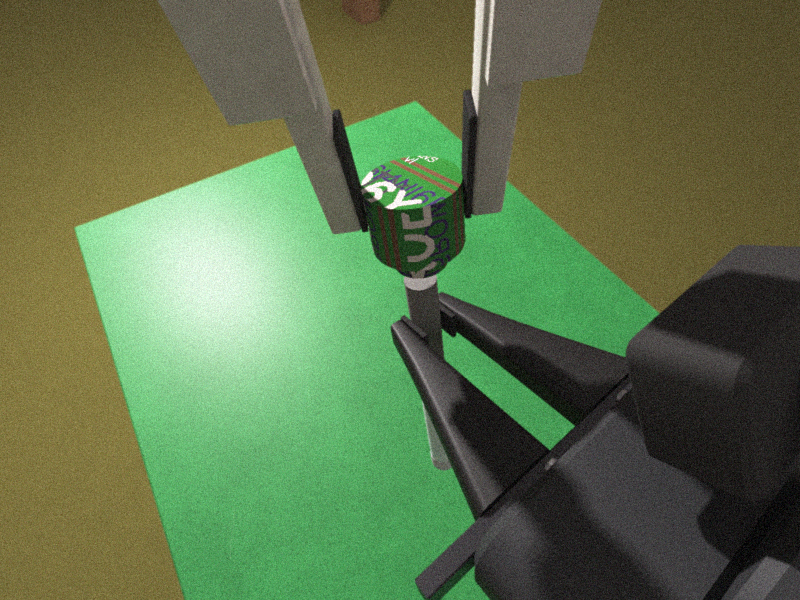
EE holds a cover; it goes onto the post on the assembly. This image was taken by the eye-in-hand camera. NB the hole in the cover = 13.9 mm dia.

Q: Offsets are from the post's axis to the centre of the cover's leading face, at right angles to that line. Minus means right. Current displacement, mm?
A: -1.1 mm
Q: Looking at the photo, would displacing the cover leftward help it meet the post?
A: Yes
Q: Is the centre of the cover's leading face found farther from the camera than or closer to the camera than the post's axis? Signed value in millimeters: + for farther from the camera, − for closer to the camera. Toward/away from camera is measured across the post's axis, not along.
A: -3.4
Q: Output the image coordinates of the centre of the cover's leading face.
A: (421, 260)
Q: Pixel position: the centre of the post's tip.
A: (420, 278)
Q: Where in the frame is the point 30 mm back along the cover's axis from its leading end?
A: (412, 188)
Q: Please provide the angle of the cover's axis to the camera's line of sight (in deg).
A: 50°
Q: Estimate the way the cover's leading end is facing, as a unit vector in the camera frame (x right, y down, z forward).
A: [0.13, 0.71, 0.70]
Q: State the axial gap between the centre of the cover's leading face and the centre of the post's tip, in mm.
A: 11.7 mm
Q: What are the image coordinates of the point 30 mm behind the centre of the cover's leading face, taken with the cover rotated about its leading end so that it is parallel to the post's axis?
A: (412, 188)
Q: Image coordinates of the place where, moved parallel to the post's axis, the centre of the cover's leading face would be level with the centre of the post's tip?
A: (423, 284)
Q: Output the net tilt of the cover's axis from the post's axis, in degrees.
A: 0°
